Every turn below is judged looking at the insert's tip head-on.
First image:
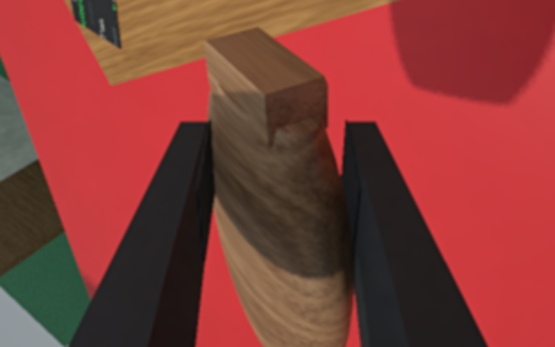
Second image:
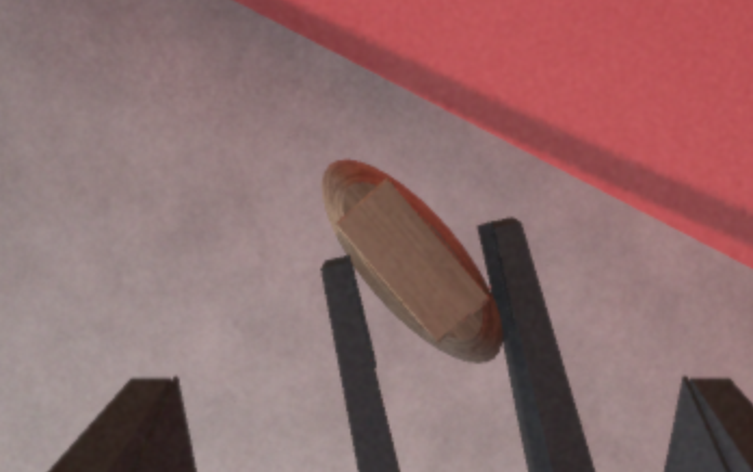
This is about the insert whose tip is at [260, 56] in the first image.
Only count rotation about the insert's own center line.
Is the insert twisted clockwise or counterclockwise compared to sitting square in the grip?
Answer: counterclockwise
